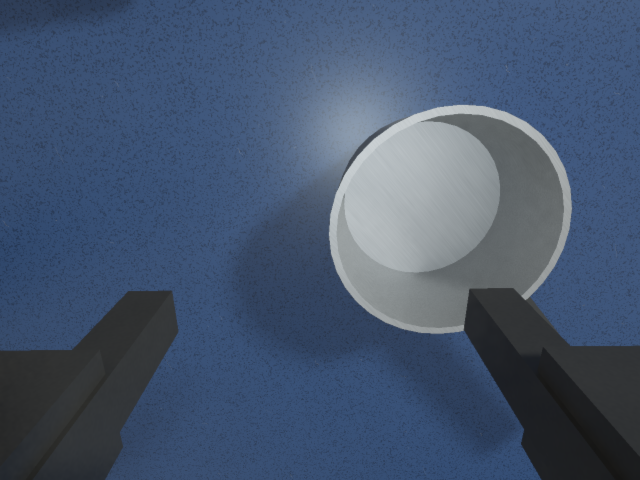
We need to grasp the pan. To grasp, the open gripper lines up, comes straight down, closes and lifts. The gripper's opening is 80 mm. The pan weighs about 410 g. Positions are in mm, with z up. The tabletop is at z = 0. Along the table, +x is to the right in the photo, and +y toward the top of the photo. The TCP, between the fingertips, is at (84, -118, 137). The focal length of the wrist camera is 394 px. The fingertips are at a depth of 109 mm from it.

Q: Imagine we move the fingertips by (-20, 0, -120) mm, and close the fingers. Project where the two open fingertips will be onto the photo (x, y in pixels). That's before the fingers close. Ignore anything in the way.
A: (213, 198) and (356, 197)

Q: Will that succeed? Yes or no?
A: Yes

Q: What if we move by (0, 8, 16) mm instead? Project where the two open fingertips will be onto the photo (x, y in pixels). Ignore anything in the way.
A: (148, 315) and (494, 313)

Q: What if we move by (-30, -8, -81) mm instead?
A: (173, 237) and (341, 235)

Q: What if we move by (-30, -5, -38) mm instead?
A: (133, 267) and (348, 266)

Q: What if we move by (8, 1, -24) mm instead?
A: (224, 270) and (463, 268)

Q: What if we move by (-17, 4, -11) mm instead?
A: (131, 279) and (397, 277)

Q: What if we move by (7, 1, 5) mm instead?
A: (194, 316) and (497, 313)

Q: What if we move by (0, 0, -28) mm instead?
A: (204, 267) and (436, 265)
